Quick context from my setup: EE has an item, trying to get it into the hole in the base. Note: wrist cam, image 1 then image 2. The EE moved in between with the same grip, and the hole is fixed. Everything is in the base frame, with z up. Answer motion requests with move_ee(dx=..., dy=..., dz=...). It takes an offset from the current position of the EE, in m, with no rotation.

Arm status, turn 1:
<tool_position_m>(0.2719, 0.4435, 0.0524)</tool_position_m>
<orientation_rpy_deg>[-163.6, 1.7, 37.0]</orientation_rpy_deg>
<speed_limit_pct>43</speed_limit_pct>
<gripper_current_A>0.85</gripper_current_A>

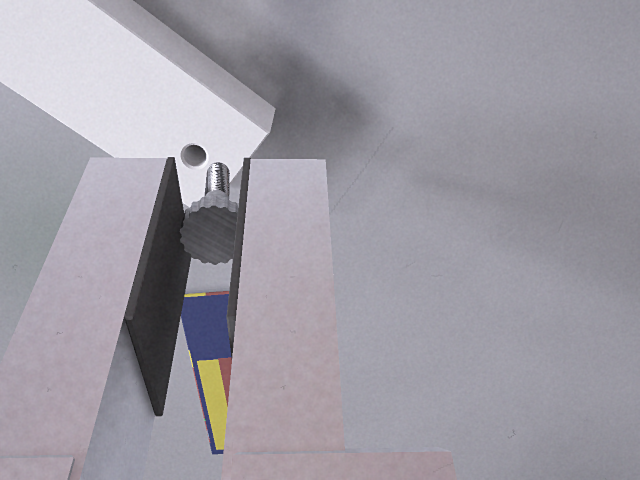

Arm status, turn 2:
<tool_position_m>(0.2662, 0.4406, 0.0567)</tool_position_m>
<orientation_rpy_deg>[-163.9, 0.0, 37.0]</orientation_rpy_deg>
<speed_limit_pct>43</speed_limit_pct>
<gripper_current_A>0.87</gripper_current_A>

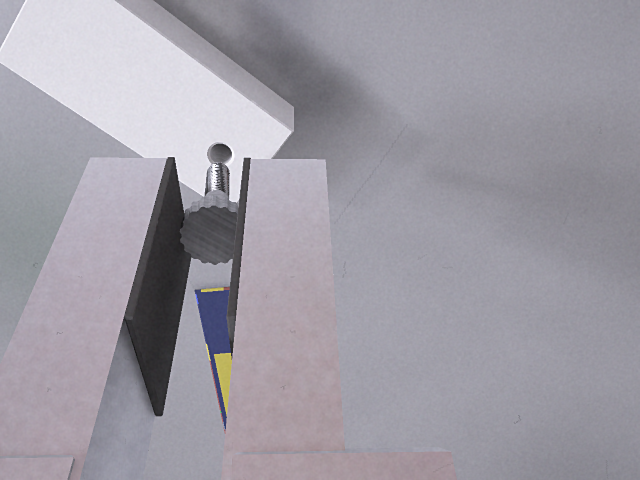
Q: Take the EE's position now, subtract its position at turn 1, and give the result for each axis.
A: (-0.0057, -0.0029, 0.0043)
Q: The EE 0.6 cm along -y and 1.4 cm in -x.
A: move_ee(dx=-0.0140, dy=-0.0060, dz=0.0000)
